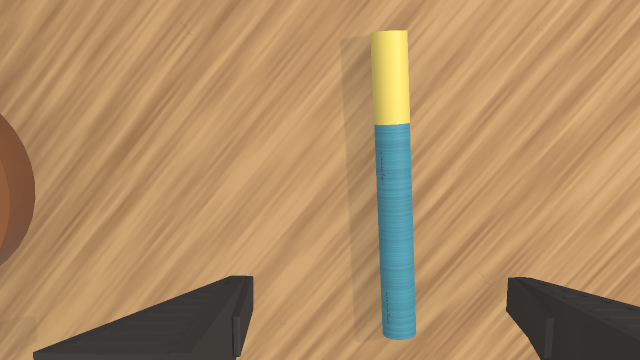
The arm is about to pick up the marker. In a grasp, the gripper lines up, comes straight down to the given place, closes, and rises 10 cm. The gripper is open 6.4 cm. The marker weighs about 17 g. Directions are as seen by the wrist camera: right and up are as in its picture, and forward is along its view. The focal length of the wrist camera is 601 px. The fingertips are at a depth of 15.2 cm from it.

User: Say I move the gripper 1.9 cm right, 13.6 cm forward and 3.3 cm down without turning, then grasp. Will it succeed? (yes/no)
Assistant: yes

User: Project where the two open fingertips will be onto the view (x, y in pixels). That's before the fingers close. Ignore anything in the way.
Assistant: (324, 308) and (457, 308)

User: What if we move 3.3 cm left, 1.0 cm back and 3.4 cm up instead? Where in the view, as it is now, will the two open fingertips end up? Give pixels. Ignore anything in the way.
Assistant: (111, 155) and (381, 157)

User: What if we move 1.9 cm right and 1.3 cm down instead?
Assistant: (329, 342) and (582, 344)

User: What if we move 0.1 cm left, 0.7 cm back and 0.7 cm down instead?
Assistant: (245, 328) and (510, 329)

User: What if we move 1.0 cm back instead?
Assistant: (248, 300) and (519, 302)
